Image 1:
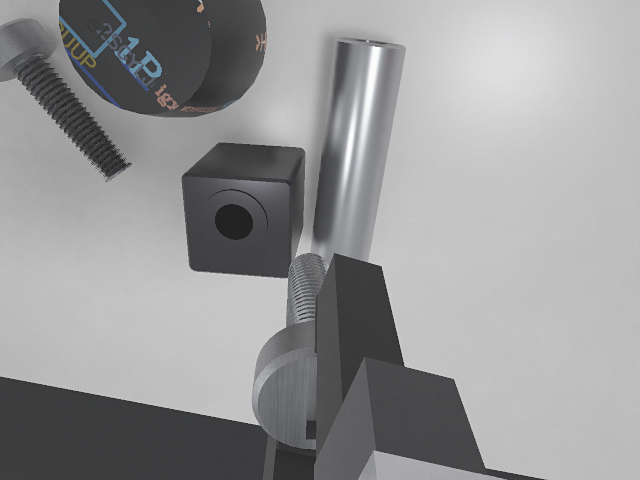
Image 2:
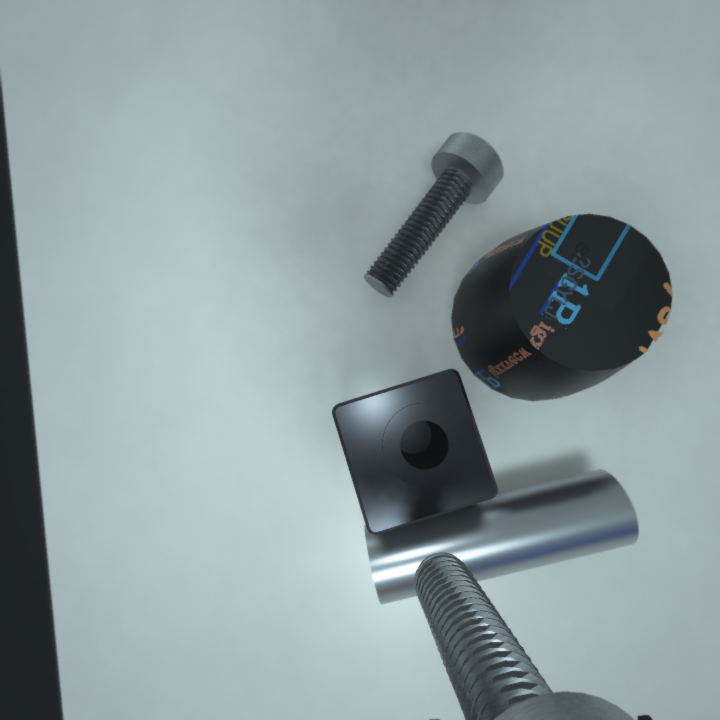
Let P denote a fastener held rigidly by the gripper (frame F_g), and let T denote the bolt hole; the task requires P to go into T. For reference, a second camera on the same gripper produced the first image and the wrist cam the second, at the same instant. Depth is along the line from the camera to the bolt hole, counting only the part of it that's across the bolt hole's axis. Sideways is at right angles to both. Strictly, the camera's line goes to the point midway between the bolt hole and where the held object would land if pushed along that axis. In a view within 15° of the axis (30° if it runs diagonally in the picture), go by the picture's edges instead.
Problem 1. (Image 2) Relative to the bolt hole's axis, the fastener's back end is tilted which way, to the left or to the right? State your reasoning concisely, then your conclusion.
Tip at (441, 579)
30 mm back along its center line: (479, 651)
If it were straight, that would be at (463, 639)
The difference has a component of 15.7 px to the right
At about 4.83 px/mm, that's 15.7 / 4.83 = 3.3 mm
Its back end leans asin(3.3 / 30) = 6° that way, so its tip points to the left
Answer: Right
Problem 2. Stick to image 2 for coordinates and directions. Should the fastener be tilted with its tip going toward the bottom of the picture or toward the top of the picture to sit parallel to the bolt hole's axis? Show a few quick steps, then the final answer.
Tip at (441, 579)
30 mm back along its center line: (479, 651)
If it were straight, that would be at (463, 639)
The difference has a component of 13.1 px toward the bottom of the picture
At about 5.07 px/mm, that's 13.1 / 5.07 = 2.6 mm
Its back end leans asin(2.6 / 30) = 5° that way, so its tip points toward the top of the picture
Answer: Down
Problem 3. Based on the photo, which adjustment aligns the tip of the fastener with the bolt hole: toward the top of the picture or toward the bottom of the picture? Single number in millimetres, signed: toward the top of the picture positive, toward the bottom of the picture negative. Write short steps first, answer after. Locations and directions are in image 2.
Tip at (441, 579), bolt hole at (424, 444)
Gap along the axis ≈ 20.6 mm
Pushed straight in, it lands at (431, 553)
Its miss has a component of 108.1 px toward the bottom of the picture
Scale that way ≈ 3.11 px/mm
Offset = 108.1 / 3.11 = 34.8 mm
Answer: 34.8
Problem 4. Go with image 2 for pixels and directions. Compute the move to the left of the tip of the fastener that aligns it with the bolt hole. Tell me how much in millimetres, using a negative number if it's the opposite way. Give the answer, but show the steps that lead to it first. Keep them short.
Tip at (441, 579), bolt hole at (424, 444)
Gap along the axis ≈ 20.6 mm
Pushed straight in, it lands at (431, 553)
Its miss has a component of 5.2 px to the right
Scale that way ≈ 3.04 px/mm
Offset = 5.2 / 3.04 = 1.7 mm
Answer: 1.7
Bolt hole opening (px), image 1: (233, 222)
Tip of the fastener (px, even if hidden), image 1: (309, 271)
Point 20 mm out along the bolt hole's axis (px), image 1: (221, 243)
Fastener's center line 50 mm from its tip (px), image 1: (312, 347)
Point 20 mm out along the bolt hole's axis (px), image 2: (432, 452)
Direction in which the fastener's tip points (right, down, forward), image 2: [-0.08, 0.01, 1.00]
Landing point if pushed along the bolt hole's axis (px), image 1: (313, 247)
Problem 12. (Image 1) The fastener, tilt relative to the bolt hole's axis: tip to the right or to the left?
Left
